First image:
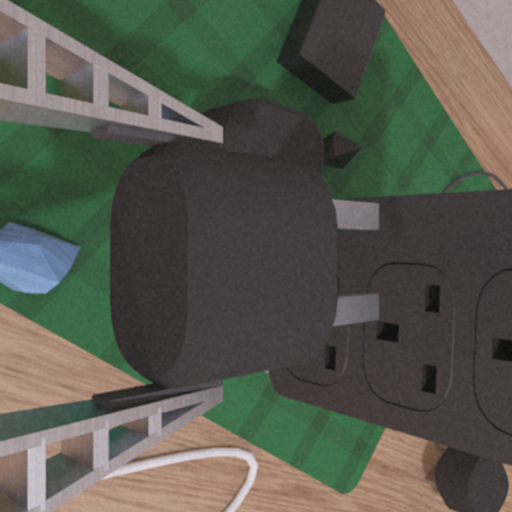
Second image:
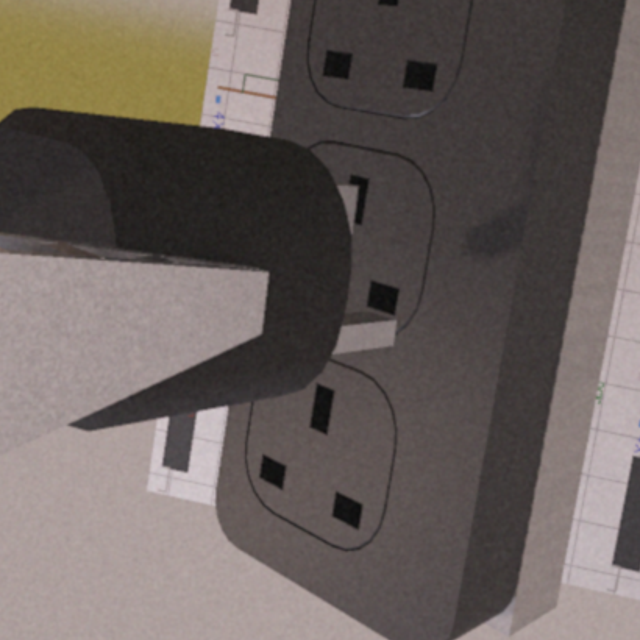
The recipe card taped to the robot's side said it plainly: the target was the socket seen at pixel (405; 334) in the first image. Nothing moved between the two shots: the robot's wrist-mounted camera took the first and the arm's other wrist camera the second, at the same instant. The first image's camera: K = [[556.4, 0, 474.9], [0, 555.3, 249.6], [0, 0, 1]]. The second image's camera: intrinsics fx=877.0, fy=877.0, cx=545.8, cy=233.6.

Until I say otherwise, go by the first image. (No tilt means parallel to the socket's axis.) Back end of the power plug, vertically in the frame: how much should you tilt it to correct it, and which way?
3°, up
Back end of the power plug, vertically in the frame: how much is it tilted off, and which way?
3°, down
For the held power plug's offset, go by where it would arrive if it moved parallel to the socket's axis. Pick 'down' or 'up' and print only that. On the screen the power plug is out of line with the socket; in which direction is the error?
up
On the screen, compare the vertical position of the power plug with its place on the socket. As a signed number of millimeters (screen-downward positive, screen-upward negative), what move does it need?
+20 mm
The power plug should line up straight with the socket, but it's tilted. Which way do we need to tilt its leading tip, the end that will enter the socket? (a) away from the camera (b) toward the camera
b
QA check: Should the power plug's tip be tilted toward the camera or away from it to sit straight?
The tip should be tilted 2° toward the camera.
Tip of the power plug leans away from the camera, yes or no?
Yes
